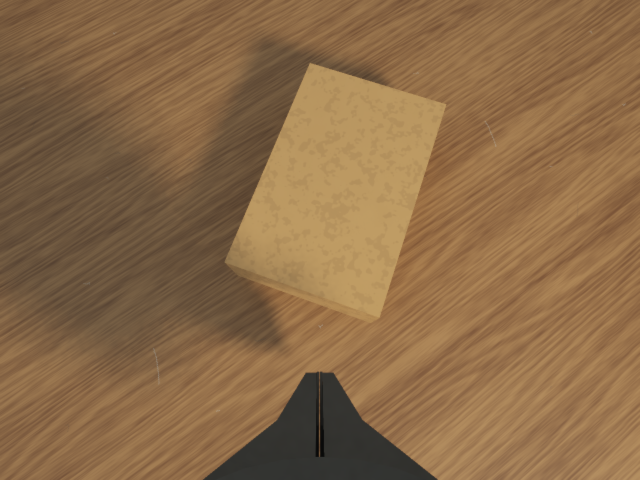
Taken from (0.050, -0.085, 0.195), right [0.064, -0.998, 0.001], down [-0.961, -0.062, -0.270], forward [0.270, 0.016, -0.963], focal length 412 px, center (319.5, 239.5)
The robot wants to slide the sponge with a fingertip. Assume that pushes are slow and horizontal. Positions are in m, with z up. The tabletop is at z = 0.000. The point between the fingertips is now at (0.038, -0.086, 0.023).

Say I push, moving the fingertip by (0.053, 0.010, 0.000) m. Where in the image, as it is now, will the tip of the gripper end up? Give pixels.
(305, 255)

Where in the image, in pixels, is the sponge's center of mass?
(340, 191)

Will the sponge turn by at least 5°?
Yes
